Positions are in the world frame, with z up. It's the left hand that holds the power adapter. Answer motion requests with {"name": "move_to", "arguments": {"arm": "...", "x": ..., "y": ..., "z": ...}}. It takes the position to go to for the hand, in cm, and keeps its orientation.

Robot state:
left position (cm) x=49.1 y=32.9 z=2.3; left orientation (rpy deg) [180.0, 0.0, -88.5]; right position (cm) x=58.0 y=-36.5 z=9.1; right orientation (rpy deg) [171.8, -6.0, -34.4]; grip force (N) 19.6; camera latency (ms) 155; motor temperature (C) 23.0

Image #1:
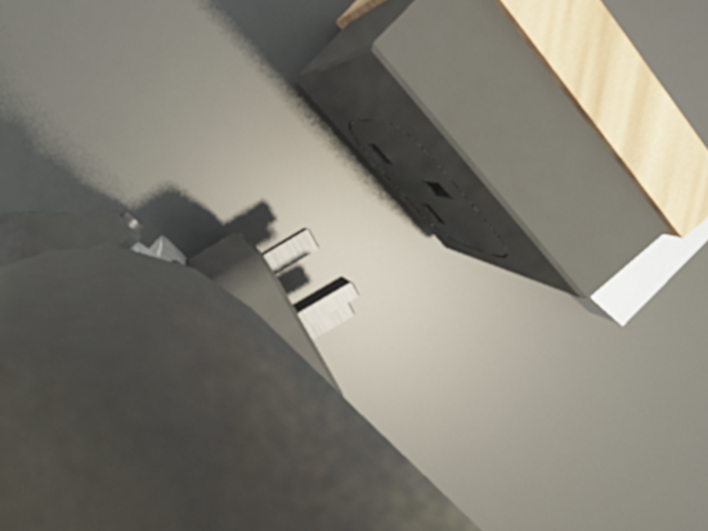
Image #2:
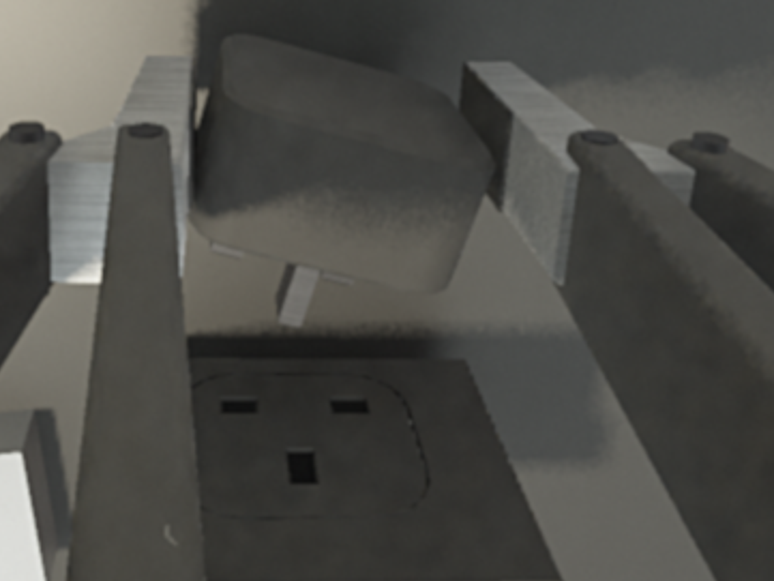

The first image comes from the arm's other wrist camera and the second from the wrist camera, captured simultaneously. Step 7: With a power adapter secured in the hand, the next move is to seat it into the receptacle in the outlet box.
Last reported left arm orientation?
[180.0, 0.0, -88.5]
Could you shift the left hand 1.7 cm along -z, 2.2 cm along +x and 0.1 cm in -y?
{"name": "move_to", "arguments": {"arm": "left", "x": 51.3, "y": 32.8, "z": 0.6}}
